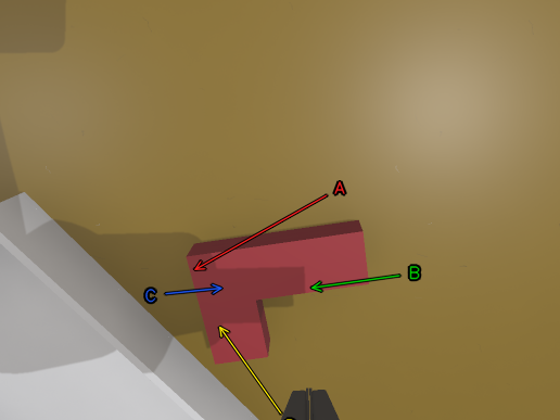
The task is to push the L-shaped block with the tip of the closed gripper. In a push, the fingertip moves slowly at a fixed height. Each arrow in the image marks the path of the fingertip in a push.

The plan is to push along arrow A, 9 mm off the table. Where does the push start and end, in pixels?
From [326, 195] to [195, 269]

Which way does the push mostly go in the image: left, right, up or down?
left

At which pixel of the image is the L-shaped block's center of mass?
[267, 281]

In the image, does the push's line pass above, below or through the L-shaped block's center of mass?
Above it

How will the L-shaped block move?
It slides, and turns counterclockwise by about 10° (seen from above).
